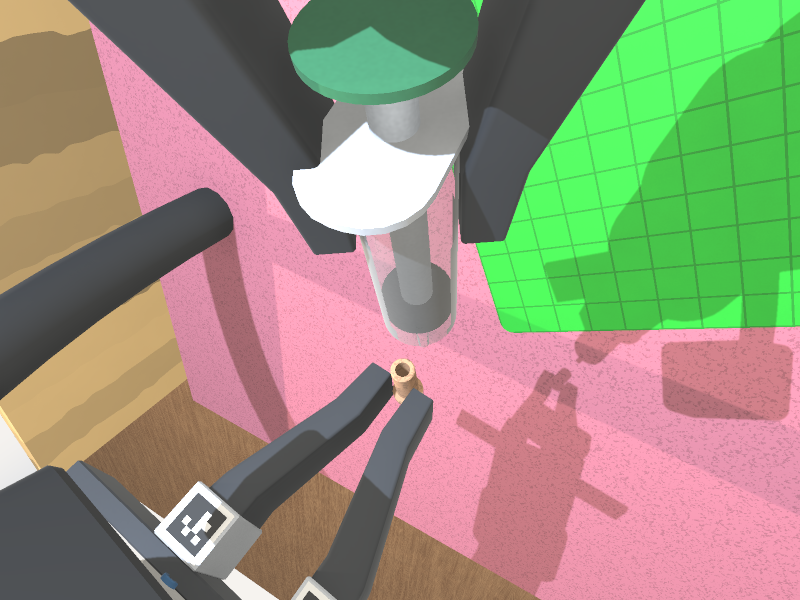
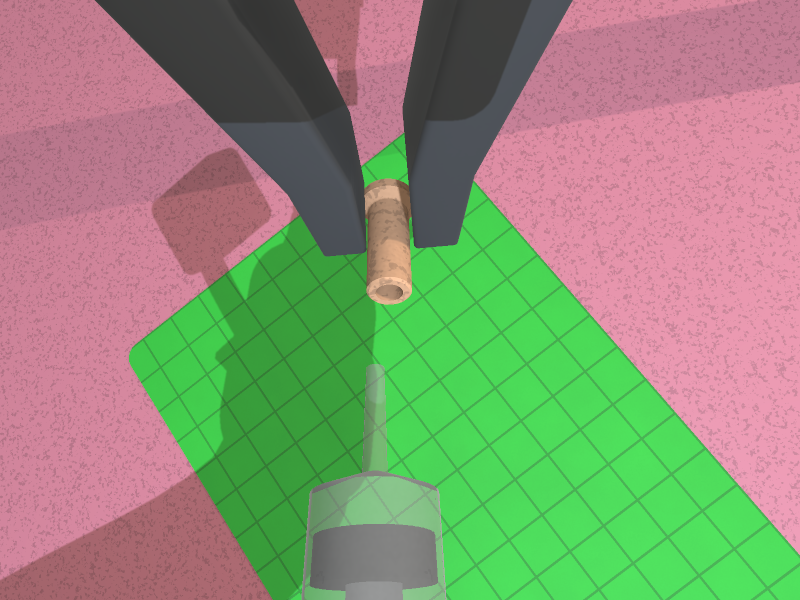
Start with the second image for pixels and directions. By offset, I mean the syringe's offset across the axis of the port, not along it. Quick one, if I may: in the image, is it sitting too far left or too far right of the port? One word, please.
left
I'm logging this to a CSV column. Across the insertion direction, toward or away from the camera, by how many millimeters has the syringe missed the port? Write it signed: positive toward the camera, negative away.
-8.4
